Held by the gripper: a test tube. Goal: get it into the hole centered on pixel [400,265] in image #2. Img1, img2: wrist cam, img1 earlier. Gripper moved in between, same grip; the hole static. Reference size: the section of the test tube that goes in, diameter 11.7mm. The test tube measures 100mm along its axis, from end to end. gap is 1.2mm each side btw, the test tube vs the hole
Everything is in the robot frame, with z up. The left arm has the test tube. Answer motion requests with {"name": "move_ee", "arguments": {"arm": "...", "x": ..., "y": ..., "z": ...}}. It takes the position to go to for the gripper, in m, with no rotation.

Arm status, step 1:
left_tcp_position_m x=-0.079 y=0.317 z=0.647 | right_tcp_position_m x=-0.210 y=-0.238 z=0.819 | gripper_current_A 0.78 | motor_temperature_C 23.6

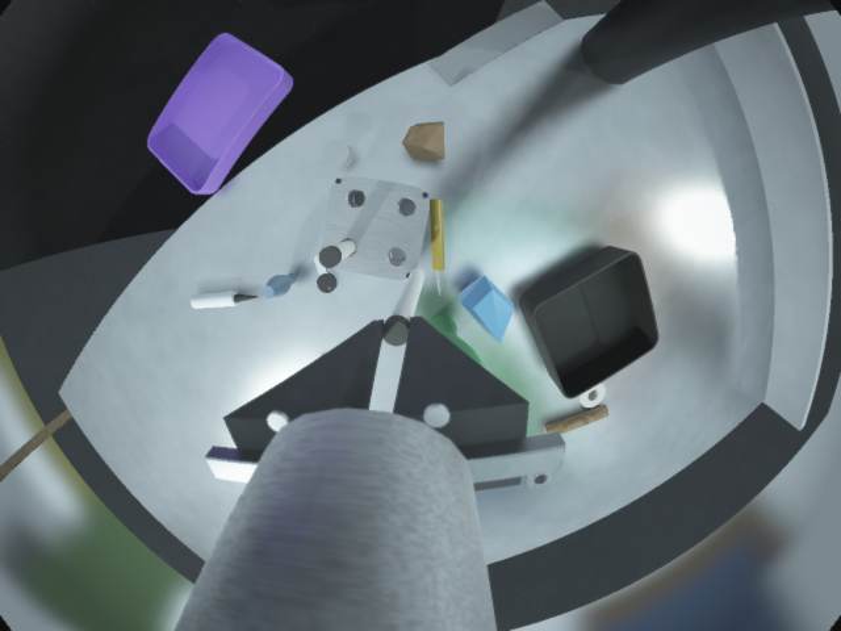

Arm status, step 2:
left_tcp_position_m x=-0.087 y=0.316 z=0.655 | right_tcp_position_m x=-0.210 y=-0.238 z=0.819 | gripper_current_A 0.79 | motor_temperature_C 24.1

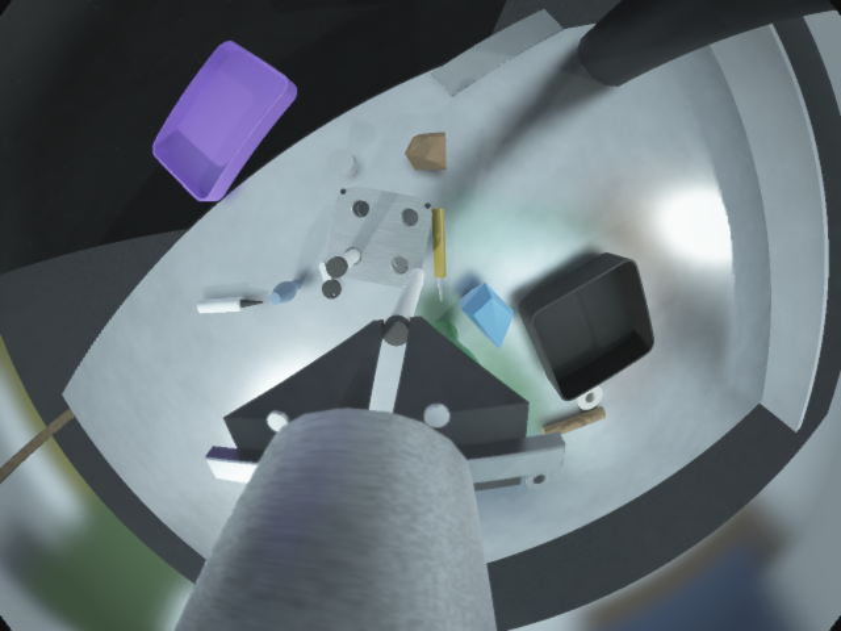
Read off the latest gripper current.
0.79 A
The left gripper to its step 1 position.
{"name": "move_ee", "arguments": {"arm": "left", "x": -0.079, "y": 0.317, "z": 0.647}}
